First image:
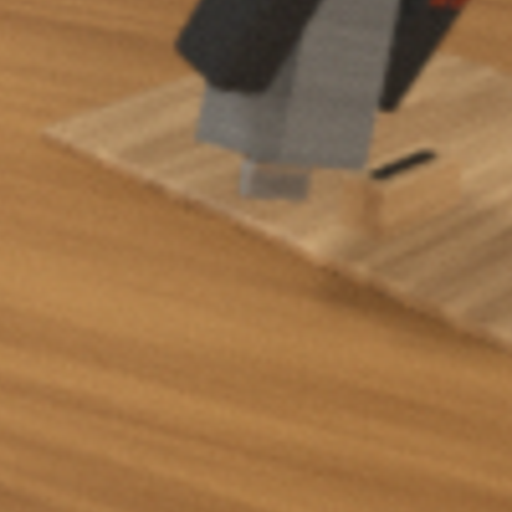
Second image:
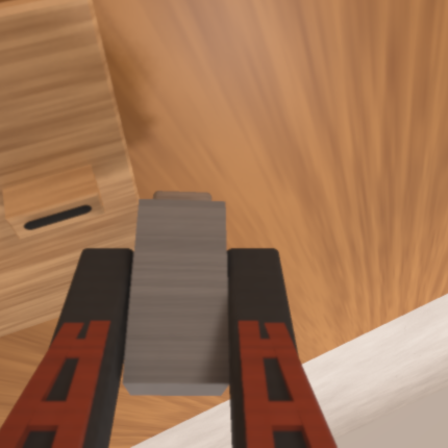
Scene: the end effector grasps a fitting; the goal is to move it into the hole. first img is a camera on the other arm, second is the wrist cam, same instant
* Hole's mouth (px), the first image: [404, 163]
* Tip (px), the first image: [271, 198]
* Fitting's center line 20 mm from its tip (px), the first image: [302, 37]
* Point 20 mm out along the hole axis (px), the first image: [413, 20]
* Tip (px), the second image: [182, 193]
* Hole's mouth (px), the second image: [58, 217]
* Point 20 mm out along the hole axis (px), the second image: [77, 317]
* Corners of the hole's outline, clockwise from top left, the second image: [21, 223], [89, 203], [93, 211], [27, 231]
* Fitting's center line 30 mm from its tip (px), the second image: [177, 357]
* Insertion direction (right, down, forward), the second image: [-0.34, -0.74, 0.58]
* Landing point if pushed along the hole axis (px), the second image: [179, 186]
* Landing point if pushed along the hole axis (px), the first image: [271, 213]
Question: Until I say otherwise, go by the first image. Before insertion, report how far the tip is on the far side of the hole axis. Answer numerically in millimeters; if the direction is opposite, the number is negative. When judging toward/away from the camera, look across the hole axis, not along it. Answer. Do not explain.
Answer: -16.7
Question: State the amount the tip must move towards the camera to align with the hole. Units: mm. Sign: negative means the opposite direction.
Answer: -16.7
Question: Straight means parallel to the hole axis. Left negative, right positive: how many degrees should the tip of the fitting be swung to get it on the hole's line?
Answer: 8°
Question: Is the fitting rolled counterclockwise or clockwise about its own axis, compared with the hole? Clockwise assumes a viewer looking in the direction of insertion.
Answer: Clockwise
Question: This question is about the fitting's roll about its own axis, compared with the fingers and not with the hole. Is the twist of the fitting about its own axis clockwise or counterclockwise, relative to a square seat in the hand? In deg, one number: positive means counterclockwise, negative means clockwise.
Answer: -4
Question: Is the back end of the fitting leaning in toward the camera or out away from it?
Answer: away
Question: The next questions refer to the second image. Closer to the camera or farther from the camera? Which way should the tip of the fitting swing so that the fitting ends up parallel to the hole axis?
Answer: Farther
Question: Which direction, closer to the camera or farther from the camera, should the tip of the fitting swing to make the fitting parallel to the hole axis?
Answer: Farther
